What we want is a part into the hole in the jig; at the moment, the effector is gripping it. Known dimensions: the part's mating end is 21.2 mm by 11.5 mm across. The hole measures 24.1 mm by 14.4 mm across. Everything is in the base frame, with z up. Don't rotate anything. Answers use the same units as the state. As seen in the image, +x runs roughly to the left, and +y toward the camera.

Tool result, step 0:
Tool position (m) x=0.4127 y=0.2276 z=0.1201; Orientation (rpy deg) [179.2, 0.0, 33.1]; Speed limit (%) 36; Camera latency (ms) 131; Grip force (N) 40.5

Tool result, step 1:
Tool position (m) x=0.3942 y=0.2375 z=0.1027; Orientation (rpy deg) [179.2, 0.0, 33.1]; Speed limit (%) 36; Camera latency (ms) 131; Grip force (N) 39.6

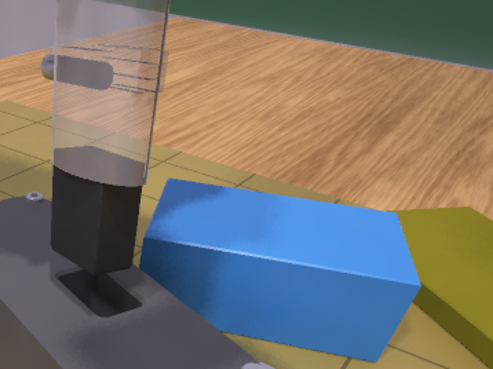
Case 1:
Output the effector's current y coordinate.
0.2375
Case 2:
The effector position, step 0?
x=0.4127 y=0.2276 z=0.1201
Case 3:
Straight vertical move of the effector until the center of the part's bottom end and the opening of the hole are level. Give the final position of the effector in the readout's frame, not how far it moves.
x=0.3942 y=0.2375 z=0.0899
